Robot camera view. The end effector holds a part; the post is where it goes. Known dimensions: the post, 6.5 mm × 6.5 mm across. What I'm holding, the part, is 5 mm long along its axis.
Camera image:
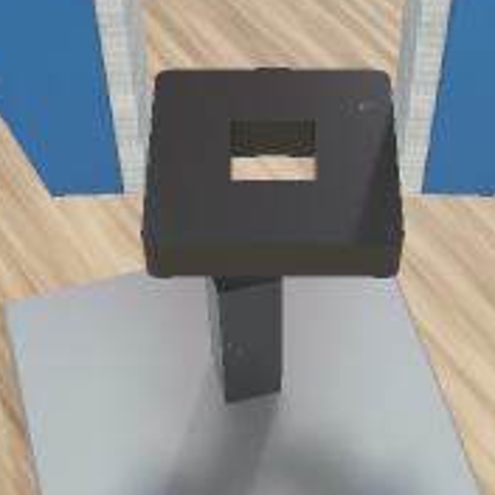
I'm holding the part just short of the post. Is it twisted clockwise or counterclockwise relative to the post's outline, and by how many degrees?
Clockwise, 15 degrees.
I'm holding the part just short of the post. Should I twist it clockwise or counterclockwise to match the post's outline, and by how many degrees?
Counterclockwise, 15 degrees.
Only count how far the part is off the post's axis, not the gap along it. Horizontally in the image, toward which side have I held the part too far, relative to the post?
The right.
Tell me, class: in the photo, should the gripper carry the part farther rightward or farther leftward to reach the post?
It should carry it farther leftward.
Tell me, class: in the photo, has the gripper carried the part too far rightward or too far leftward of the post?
It has carried it too far rightward.
